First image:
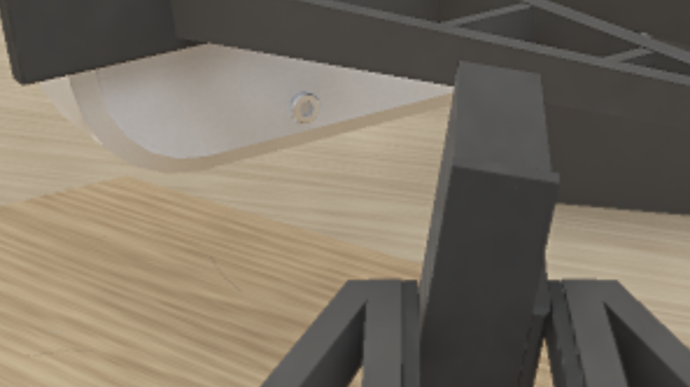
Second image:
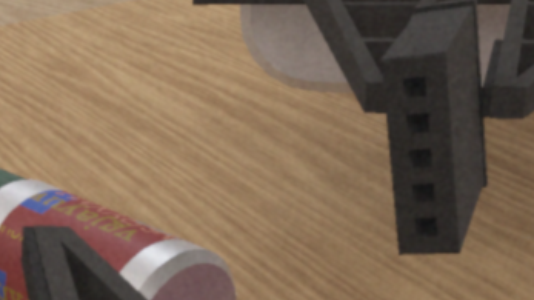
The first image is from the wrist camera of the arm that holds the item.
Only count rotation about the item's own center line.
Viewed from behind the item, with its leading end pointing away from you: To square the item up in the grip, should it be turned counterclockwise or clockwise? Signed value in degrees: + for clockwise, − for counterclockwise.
-9
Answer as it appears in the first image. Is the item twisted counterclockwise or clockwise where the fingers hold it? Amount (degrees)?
clockwise, 9°
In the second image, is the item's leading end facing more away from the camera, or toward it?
toward
